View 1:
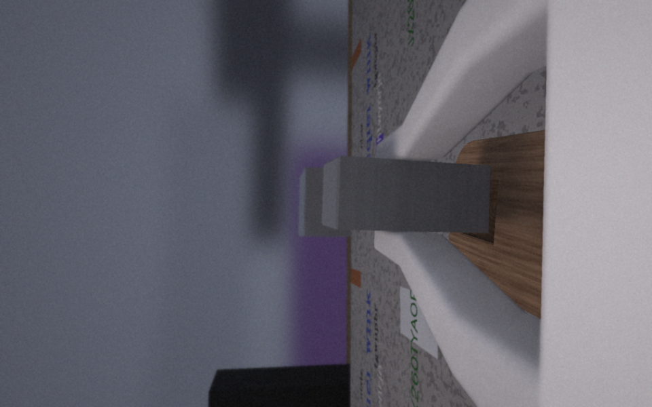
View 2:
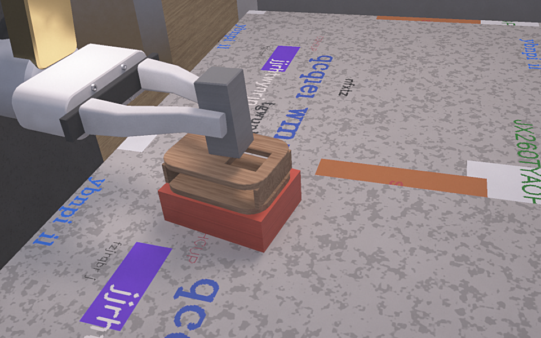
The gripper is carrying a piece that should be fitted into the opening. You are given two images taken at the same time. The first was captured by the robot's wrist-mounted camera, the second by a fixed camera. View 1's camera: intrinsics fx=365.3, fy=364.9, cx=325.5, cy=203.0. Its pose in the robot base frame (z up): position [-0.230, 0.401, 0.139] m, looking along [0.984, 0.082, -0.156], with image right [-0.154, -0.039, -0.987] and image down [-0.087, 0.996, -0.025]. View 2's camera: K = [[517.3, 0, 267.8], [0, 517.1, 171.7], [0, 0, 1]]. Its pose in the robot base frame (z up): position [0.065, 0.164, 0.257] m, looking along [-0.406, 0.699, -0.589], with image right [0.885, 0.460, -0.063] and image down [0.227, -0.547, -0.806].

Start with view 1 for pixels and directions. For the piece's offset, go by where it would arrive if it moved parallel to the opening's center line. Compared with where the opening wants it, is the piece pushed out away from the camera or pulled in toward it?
Pulled in

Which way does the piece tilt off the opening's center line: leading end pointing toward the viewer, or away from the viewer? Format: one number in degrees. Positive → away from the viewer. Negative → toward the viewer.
2.8

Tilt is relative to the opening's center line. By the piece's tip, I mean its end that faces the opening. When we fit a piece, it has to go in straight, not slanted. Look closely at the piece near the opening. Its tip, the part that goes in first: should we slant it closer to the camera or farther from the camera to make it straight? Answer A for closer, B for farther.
A
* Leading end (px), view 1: [471, 199]
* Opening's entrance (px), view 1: [477, 209]
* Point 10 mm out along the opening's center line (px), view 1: [454, 208]
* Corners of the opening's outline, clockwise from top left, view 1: [464, 179], [497, 181], [492, 243], [460, 233]
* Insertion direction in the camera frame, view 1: [0.99, 0.03, 0.16]
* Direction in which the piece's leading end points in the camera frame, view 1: [0.98, 0.04, 0.20]
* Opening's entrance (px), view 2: [248, 158]
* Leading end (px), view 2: [231, 147]
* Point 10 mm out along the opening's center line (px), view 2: [247, 146]
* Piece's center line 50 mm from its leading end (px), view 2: [219, 81]
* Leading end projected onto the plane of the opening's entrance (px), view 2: [233, 158]
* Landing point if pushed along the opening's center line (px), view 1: [493, 200]
